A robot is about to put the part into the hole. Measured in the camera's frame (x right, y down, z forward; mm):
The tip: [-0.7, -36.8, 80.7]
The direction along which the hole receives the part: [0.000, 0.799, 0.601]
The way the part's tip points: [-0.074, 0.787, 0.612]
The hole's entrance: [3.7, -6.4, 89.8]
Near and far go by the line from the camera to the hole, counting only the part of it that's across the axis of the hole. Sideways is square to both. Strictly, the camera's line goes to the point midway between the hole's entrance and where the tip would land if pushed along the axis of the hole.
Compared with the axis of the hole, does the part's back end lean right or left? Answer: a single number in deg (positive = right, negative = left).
4

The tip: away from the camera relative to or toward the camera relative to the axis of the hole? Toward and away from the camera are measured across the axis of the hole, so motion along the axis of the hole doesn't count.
away

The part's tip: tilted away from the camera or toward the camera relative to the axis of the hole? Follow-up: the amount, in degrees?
away, 1°

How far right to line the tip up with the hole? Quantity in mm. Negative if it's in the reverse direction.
5
